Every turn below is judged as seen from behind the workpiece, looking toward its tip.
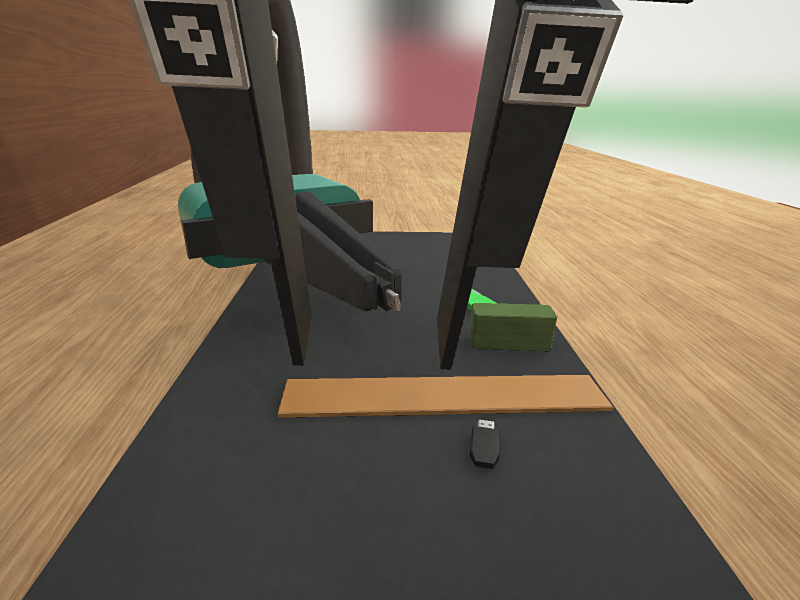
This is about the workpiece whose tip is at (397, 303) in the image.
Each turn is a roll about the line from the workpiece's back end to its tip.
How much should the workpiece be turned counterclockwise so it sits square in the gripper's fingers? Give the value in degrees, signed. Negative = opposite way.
+12
